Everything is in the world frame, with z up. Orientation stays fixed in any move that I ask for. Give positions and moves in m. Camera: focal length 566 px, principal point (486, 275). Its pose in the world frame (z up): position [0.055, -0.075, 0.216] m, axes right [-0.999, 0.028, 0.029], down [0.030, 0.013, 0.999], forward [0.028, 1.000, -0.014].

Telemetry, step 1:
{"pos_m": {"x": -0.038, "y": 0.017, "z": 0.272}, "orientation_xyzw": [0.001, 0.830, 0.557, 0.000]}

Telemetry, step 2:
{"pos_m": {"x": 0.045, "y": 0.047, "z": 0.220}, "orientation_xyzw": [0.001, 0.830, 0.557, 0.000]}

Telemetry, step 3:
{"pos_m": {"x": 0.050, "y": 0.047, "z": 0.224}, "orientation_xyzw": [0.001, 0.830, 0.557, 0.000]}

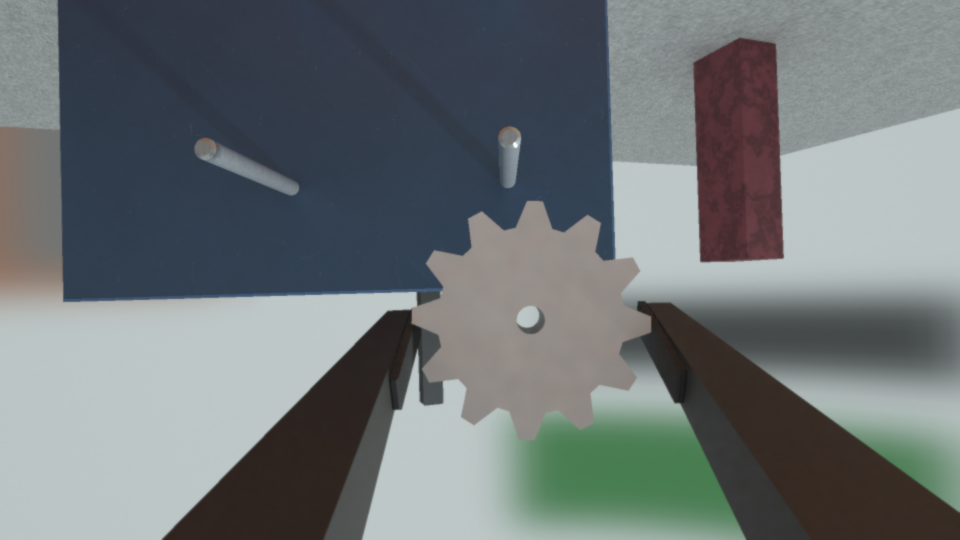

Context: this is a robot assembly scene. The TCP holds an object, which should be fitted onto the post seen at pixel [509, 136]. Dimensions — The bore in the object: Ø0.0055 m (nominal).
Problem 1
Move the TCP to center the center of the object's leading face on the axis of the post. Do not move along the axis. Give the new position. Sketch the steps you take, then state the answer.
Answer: Now at {"x": 0.050, "y": 0.047, "z": 0.224}
Move by {"x": 0.003, "y": 0.000, "z": -0.040}
x: 0.050 + 0.003 = 0.053
y: 0.047 + 0.000 = 0.047
z: 0.224 - 0.040 = 0.184
Answer: {"x": 0.053, "y": 0.047, "z": 0.184}
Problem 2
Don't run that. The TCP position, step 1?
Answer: {"x": -0.038, "y": 0.017, "z": 0.272}
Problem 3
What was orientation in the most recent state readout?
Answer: [0.001, 0.830, 0.557, 0.000]
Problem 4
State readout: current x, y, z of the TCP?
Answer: {"x": 0.050, "y": 0.047, "z": 0.224}
